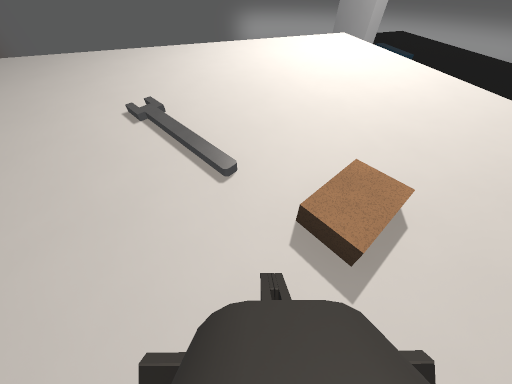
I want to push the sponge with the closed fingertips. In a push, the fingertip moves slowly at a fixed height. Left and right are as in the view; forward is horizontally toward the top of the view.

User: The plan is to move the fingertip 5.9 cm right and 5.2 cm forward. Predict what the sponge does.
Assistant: It slides along with almost no turn.
